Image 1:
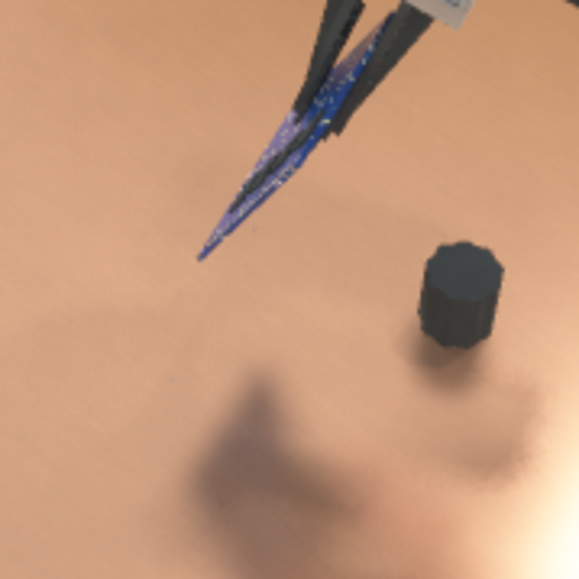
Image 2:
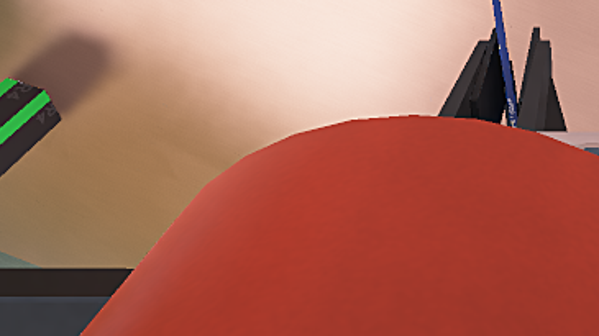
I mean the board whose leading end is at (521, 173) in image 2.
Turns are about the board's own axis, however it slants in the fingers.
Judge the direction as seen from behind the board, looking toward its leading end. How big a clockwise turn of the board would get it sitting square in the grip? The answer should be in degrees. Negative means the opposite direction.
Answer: 11
